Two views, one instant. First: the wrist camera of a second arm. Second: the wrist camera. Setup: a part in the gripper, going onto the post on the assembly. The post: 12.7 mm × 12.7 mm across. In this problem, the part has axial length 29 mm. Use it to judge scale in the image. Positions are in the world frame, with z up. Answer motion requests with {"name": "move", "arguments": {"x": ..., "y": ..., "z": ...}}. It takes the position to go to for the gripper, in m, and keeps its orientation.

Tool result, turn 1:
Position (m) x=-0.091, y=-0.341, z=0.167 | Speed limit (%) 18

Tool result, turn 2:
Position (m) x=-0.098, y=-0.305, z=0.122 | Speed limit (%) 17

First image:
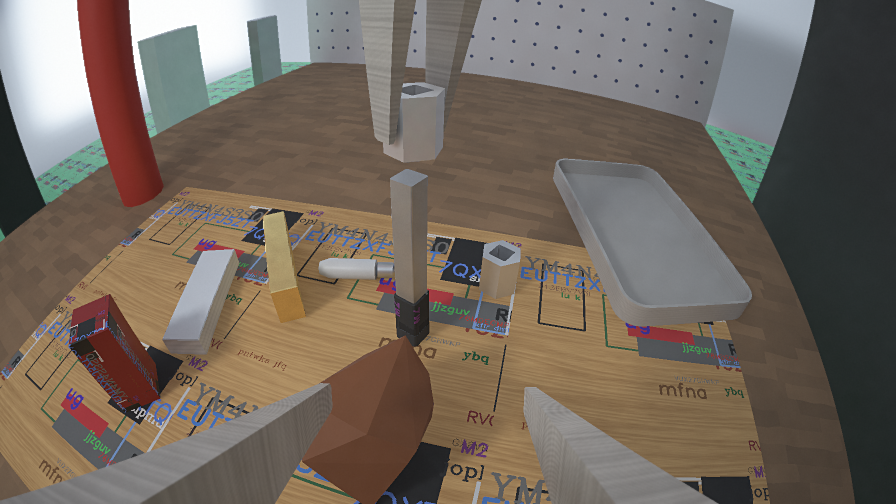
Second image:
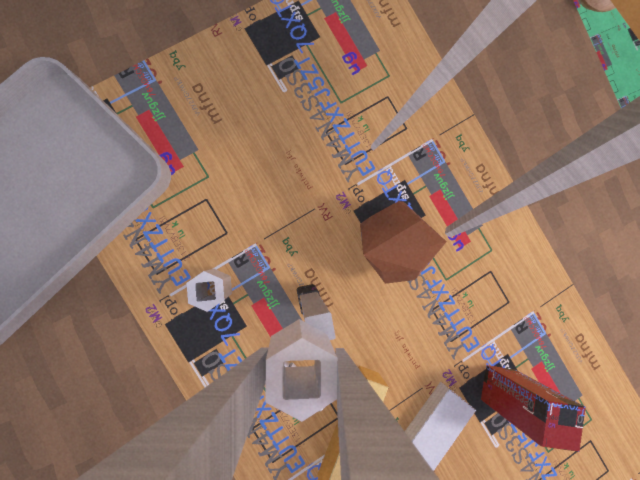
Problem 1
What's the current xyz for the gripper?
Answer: x=-0.098, y=-0.305, z=0.122
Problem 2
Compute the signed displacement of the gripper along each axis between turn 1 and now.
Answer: x=-0.007, y=0.036, z=-0.045
